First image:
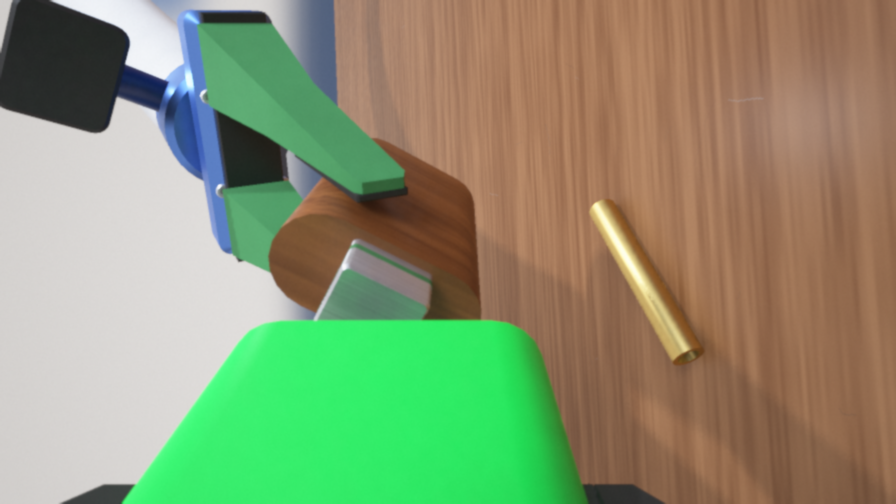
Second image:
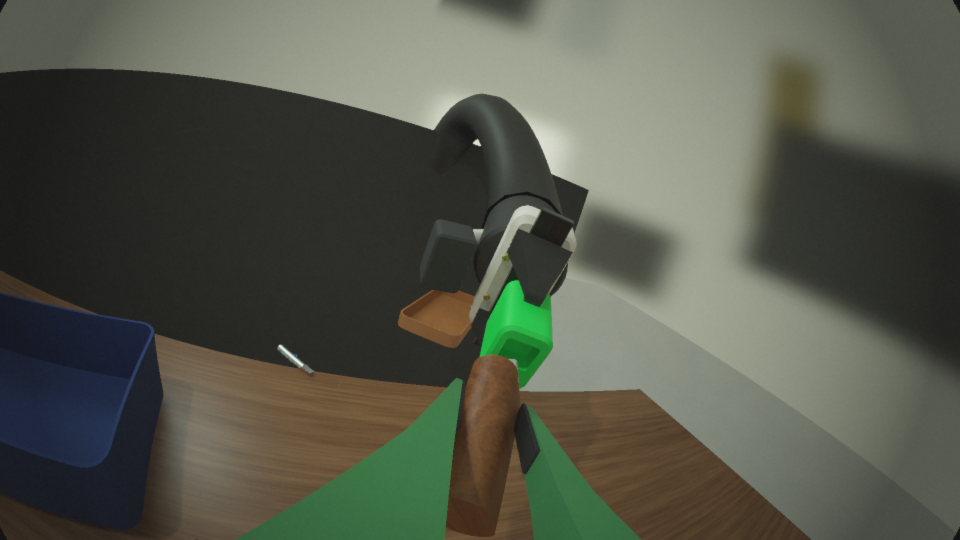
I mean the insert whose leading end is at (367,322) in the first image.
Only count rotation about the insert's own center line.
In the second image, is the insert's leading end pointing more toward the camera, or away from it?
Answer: away
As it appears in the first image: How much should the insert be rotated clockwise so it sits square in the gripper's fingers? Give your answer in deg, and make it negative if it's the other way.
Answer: -28
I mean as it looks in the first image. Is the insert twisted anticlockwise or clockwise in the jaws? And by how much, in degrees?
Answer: clockwise, 28°
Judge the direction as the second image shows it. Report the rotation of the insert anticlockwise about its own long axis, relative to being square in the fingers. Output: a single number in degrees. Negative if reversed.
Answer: +28
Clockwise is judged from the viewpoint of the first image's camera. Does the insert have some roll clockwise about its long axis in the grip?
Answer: yes
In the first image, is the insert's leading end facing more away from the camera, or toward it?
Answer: toward
